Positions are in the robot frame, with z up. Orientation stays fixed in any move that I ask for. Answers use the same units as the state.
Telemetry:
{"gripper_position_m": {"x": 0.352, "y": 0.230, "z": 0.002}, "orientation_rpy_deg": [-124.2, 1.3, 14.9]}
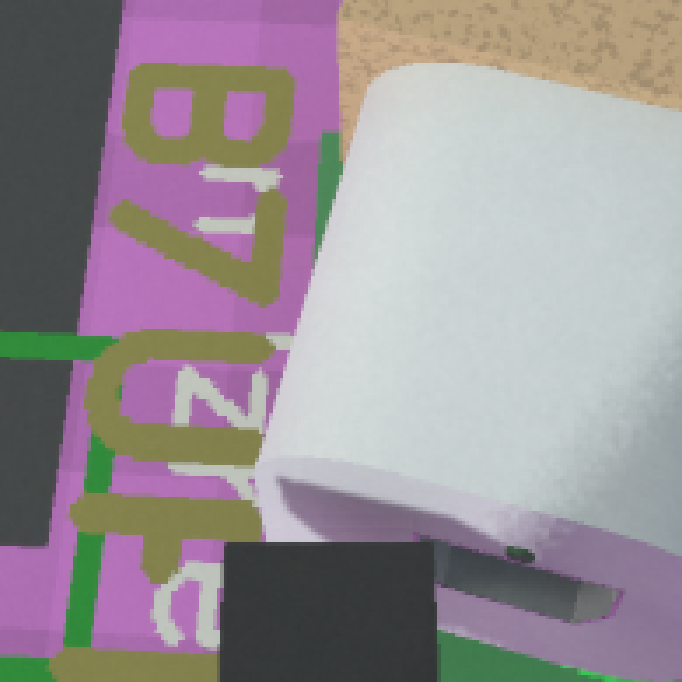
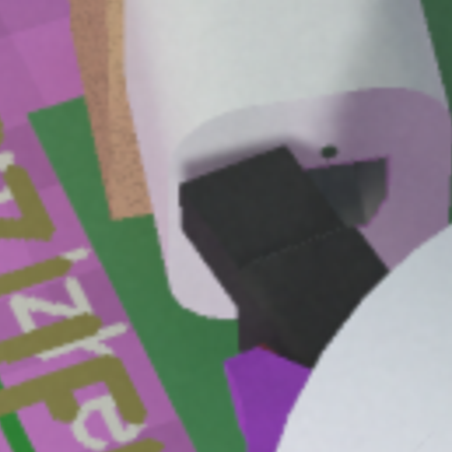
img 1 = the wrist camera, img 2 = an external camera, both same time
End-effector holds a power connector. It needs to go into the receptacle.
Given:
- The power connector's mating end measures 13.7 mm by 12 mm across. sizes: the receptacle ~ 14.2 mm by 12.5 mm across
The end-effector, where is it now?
{"x": 0.352, "y": 0.230, "z": 0.002}

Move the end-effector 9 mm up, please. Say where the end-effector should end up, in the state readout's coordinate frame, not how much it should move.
{"x": 0.352, "y": 0.230, "z": 0.011}
